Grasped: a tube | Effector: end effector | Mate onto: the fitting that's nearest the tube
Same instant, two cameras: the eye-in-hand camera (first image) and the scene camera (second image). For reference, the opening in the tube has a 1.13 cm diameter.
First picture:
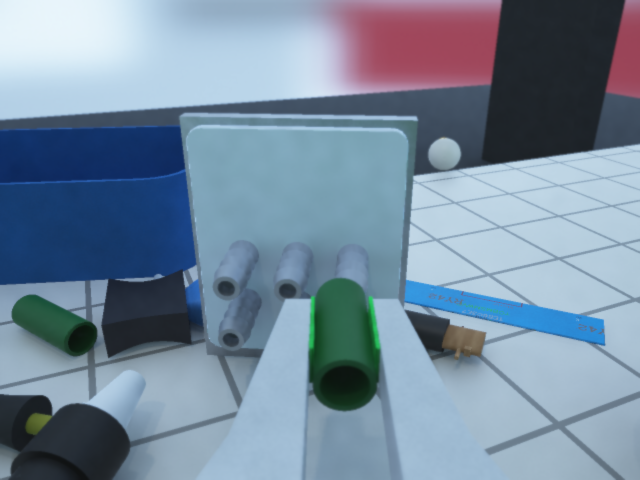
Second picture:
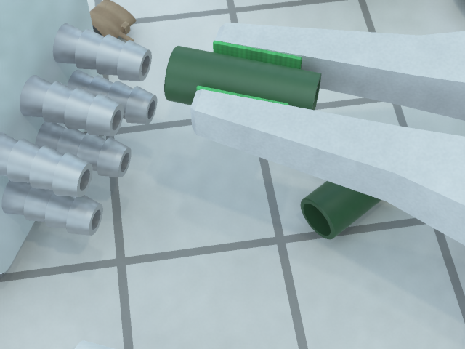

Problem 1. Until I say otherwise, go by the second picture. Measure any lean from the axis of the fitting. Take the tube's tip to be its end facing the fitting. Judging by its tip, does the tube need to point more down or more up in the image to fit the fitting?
up
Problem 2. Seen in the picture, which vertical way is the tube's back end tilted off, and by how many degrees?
Up, 4°
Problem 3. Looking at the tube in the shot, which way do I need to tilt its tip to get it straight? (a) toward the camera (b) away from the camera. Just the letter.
b
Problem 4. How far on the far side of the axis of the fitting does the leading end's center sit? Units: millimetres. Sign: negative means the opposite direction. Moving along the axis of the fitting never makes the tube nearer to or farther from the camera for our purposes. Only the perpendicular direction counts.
-3.9
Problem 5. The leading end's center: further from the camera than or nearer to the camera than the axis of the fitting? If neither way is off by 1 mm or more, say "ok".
nearer
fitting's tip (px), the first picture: (350, 293)
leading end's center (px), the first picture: (340, 299)
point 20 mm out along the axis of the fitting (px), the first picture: (347, 330)
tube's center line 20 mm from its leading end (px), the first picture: (342, 339)
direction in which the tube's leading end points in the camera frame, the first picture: [0.00, -0.42, 0.91]
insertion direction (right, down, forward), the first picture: [0.08, -0.42, 0.90]
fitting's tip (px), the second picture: (145, 65)
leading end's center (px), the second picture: (172, 73)
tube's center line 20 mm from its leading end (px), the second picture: (247, 87)
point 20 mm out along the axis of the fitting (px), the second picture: (216, 84)
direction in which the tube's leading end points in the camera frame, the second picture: [-0.97, -0.21, 0.14]
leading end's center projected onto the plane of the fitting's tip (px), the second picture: (140, 64)
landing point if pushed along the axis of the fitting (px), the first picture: (342, 284)
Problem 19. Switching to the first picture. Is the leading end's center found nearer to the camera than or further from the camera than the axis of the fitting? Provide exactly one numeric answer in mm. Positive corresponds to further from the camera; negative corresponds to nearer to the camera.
-2.9
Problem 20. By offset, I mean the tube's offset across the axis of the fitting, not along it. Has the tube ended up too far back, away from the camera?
No
